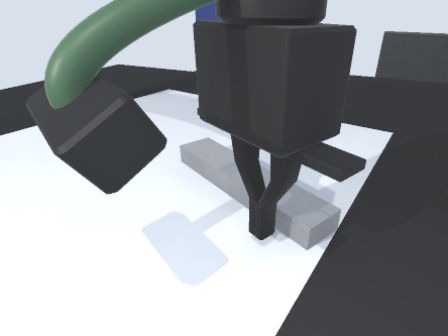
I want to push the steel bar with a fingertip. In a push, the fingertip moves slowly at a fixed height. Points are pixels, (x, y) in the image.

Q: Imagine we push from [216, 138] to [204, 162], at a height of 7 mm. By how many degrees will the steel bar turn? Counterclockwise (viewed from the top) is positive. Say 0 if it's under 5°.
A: 17
